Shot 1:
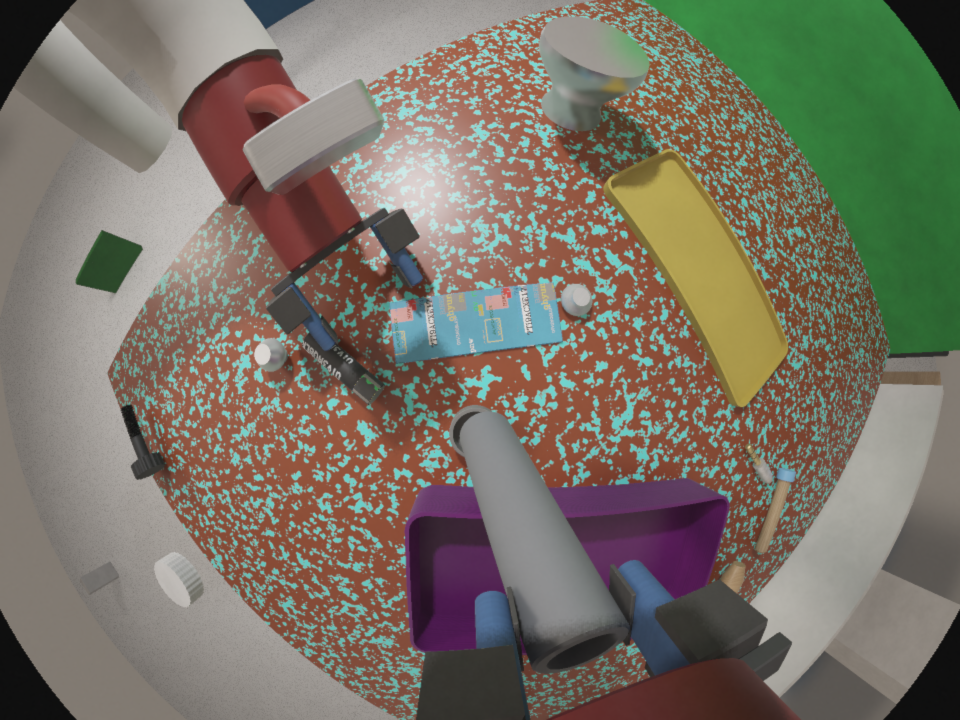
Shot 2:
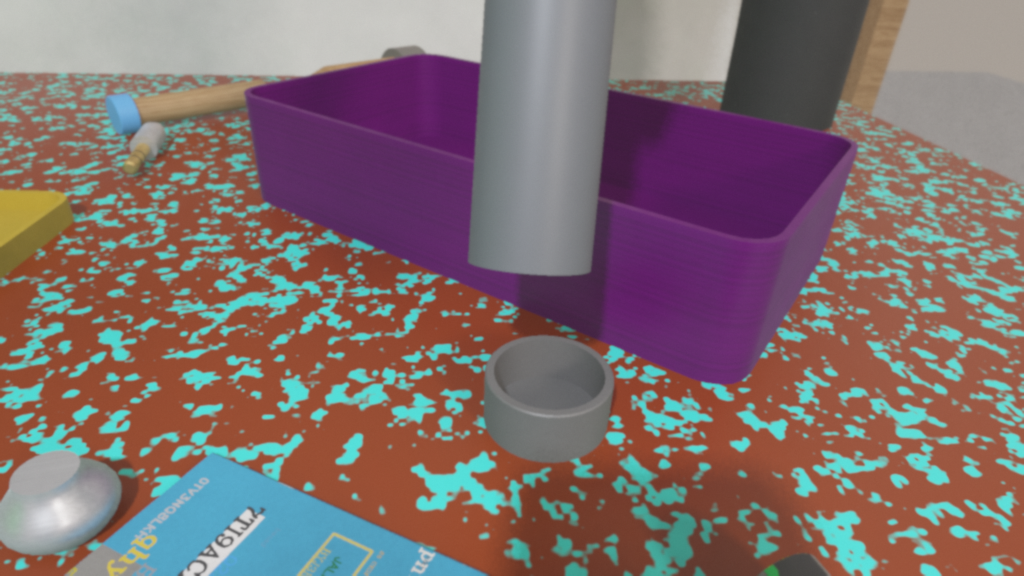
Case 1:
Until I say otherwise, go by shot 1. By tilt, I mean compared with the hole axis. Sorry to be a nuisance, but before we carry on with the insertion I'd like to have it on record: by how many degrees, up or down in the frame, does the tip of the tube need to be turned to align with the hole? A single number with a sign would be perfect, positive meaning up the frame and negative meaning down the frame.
-19°
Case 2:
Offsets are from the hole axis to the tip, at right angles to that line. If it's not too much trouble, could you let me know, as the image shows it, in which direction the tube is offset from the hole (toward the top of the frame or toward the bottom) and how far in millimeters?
Toward the top of the frame, 6.4 mm
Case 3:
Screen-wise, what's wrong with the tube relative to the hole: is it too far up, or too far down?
It's too far up on the screen.
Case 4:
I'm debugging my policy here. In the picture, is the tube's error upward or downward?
Upward
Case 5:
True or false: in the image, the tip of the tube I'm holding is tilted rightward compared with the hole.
False
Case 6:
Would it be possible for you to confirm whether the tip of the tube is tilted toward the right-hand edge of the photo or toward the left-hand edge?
It is tilted toward the left-hand edge.
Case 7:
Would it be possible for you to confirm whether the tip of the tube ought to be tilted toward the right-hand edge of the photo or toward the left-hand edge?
It ought to be tilted toward the right-hand edge.
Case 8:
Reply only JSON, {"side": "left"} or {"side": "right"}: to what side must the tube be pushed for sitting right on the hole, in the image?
{"side": "left"}
